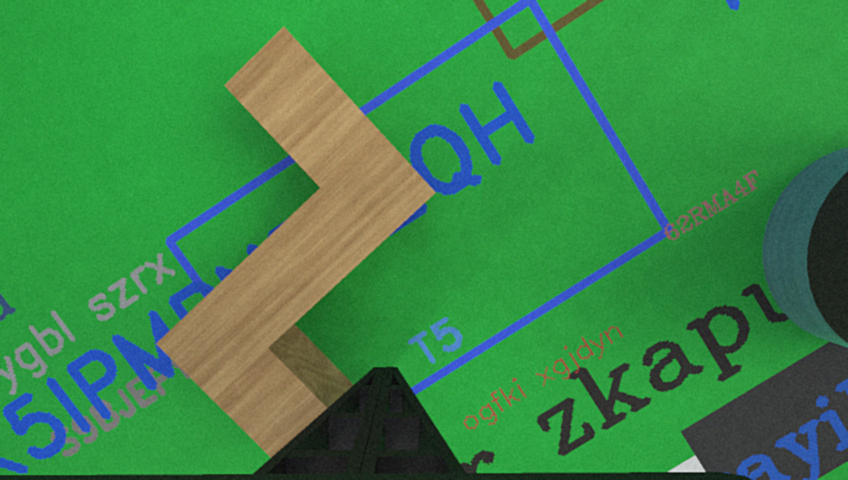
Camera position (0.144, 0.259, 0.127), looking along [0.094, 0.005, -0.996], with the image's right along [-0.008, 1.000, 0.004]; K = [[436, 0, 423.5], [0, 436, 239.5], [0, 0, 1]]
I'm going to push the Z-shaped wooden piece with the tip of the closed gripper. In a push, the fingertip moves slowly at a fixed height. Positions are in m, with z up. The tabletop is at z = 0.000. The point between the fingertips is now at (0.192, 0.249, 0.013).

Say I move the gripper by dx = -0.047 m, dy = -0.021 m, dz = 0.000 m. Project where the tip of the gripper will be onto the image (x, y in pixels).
(305, 199)

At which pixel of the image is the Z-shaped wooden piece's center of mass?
(305, 262)

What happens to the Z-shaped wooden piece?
It slides, and turns counterclockwise by about 10° (seen from above).
